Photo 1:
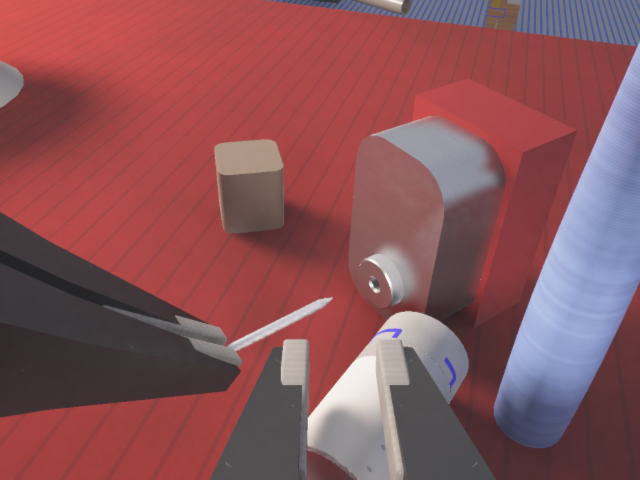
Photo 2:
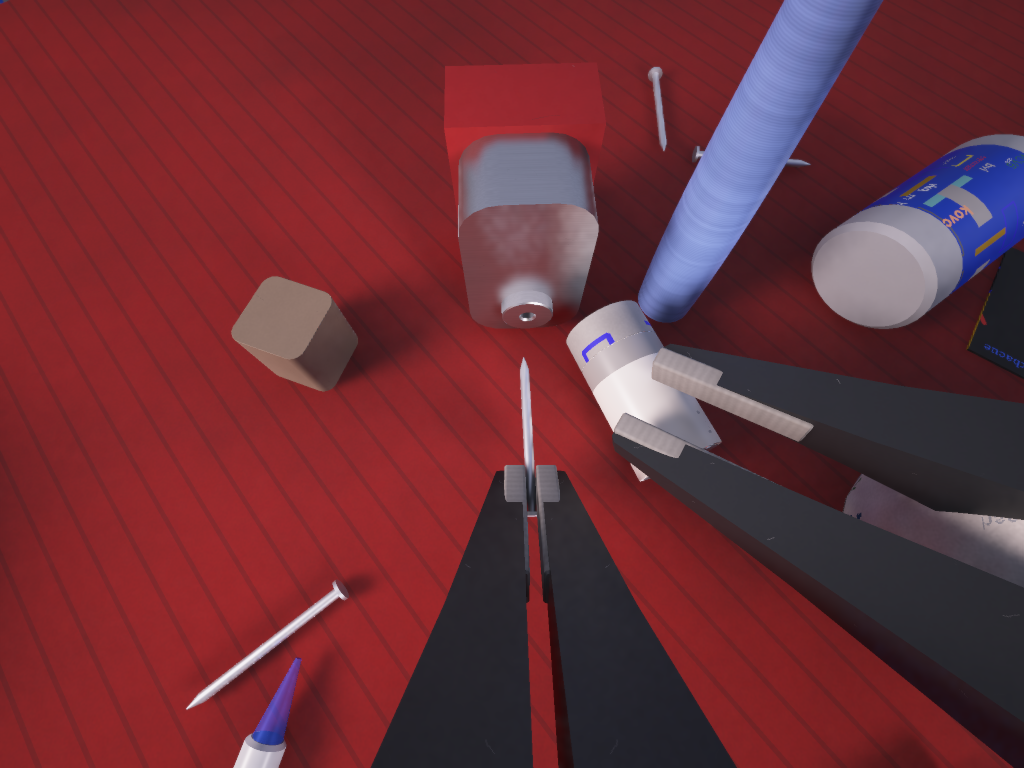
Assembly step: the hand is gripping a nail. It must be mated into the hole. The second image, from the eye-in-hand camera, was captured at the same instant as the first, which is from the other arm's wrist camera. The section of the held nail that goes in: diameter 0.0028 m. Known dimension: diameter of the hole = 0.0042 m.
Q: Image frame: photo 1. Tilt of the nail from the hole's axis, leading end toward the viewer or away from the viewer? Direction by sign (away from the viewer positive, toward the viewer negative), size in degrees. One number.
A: -2

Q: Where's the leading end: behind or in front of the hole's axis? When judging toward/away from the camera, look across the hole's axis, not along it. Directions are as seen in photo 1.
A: Behind

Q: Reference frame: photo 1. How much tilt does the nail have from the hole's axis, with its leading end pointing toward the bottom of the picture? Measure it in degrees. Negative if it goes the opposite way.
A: -1
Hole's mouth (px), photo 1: [374, 284]
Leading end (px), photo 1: [332, 298]
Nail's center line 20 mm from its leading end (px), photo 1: [273, 327]
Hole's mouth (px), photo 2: [527, 316]
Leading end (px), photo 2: [523, 357]
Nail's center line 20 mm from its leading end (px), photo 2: [527, 420]
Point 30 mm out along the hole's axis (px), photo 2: [532, 405]
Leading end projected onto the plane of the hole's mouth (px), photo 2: [521, 316]
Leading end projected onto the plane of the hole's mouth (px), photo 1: [370, 280]
